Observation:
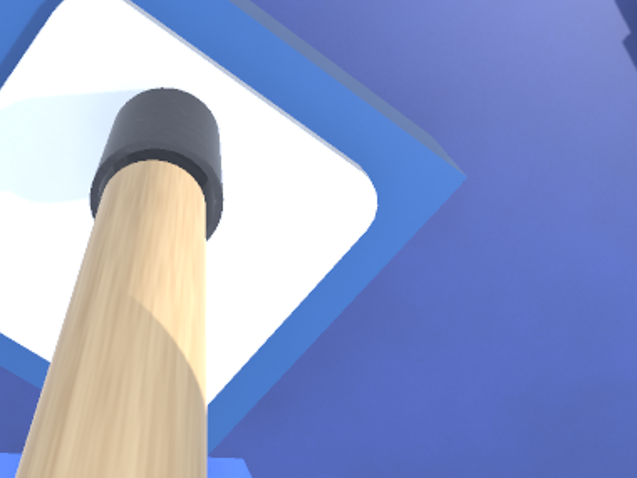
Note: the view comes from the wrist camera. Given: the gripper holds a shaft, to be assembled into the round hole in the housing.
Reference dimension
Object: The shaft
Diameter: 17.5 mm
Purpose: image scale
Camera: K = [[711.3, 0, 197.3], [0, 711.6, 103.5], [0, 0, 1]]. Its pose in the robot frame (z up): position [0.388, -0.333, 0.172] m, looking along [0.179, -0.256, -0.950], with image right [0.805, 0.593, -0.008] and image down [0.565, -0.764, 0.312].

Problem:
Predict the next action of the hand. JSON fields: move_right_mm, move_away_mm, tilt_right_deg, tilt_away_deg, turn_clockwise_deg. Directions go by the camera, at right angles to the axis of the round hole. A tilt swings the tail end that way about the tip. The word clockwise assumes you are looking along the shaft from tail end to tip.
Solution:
{"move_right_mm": 0.4, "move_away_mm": 0.9, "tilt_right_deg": 0, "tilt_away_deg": 0, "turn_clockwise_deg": 0}

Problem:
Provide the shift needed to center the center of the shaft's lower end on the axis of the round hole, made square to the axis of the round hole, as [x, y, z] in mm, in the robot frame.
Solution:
[0.8, -0.6, 0.0]

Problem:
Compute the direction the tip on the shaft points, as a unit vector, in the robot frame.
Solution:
[0.00, 0.00, -1.00]

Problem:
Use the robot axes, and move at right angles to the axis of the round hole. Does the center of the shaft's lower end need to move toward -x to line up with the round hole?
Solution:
no

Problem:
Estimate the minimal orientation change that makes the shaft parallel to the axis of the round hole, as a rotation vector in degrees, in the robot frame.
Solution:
[0, 0, 0]

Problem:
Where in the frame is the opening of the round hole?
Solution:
[156, 203]

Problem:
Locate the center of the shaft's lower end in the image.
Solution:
[153, 208]

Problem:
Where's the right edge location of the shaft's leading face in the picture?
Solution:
[204, 215]

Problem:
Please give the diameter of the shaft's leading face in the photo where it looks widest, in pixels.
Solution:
105 px

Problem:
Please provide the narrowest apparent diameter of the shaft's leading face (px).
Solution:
94 px

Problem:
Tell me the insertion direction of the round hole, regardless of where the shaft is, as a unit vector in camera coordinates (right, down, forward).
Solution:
[0.01, -0.31, 0.95]

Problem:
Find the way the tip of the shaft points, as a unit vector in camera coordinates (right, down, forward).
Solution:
[0.01, -0.32, 0.95]

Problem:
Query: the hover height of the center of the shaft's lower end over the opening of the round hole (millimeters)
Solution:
4 mm

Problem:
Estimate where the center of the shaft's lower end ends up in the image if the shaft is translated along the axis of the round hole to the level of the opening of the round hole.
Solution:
[154, 198]
